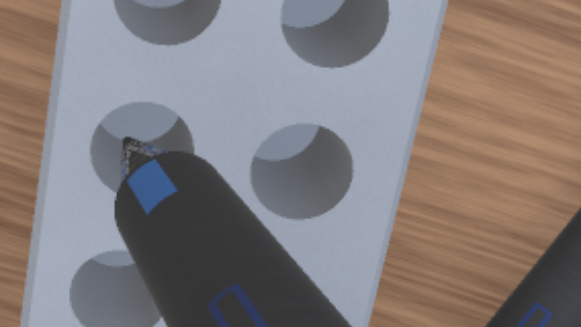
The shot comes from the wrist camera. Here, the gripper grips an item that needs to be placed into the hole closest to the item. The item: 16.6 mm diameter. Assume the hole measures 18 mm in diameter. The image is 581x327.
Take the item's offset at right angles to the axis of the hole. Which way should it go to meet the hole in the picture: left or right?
Right

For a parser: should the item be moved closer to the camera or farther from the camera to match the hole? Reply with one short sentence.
It should be moved farther from the camera.

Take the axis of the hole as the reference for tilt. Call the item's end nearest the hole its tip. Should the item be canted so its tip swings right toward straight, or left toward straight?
Right

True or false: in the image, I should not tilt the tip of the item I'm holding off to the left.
True

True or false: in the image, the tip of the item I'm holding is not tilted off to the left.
False
